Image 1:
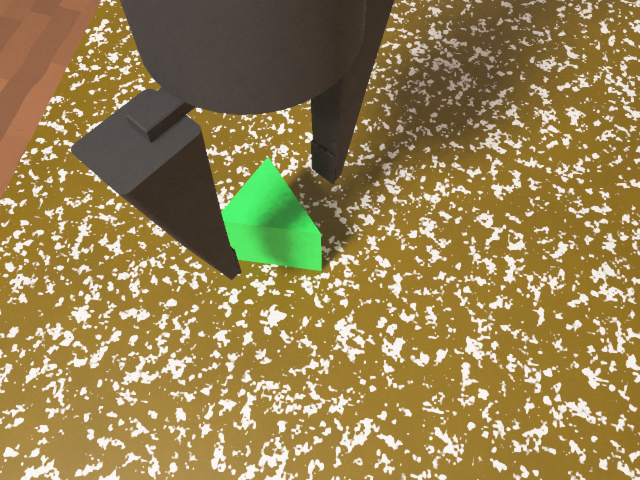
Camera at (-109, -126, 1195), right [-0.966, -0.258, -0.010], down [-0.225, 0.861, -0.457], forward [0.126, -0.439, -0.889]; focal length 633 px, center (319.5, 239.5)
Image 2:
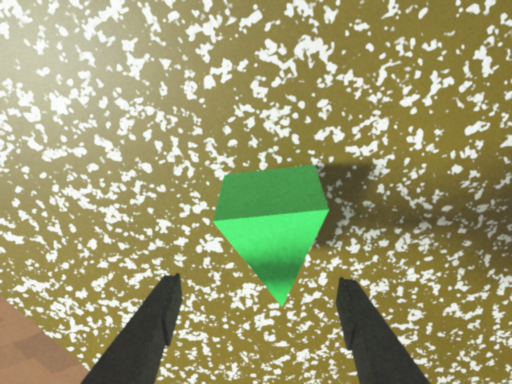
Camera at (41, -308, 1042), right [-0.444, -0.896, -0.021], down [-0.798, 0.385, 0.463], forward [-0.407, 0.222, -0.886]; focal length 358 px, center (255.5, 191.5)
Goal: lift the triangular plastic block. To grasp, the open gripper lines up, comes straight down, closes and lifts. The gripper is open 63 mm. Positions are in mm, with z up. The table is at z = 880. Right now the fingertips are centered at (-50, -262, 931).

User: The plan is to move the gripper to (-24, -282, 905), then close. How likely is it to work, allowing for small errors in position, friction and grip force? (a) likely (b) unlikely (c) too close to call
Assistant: c
